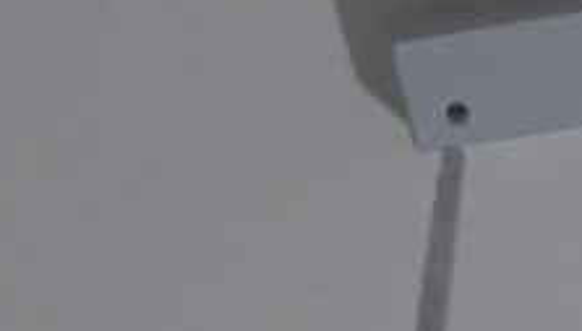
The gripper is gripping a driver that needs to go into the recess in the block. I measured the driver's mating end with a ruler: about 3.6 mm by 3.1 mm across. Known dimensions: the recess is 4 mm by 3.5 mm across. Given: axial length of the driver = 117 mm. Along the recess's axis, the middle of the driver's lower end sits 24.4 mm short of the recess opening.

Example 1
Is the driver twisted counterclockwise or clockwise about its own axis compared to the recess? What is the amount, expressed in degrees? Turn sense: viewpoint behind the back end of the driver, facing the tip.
Hard to tell from this view: somewhere between 5° clockwise and 25° counterclockwise. I'd look again from closer, or from another side.
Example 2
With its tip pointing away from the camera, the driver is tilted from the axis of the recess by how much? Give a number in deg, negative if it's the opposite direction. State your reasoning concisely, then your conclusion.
If it were straight, the driver would be seen about 22° from end-on
It's seen about 23° from end-on
Its back end leans 23 - 22 = 1° away from the camera, so its tip points towards the camera
Final answer: -1
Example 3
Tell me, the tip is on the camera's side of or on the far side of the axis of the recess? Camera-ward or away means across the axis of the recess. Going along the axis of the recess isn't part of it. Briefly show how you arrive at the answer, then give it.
Tip at [453, 154], recess at [456, 113]
Gap along the axis ≈ 24.4 mm
Pushed straight in, it lands at [465, 99]
Its miss has a component of 15.3 px towards the camera
Scale that way ≈ 5.75 px/mm
Offset = 15.3 / 5.75 = 2.7 mm
Final answer: Camera's side
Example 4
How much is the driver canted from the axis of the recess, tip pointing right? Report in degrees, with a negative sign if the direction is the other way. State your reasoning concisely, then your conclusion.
Tip at [453, 154]
30 mm back along its center line: [441, 246]
If it were straight, that would be at [434, 241]
The difference has a component of 8.7 px right
At about 7.98 px/mm, that's 8.7 / 7.98 = 1.1 mm
Its back end leans asin(1.1 / 30) = 2° that way, so its tip points left
Final answer: -2
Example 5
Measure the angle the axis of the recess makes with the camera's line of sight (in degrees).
20°
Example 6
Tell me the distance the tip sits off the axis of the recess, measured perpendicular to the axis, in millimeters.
2.8 mm
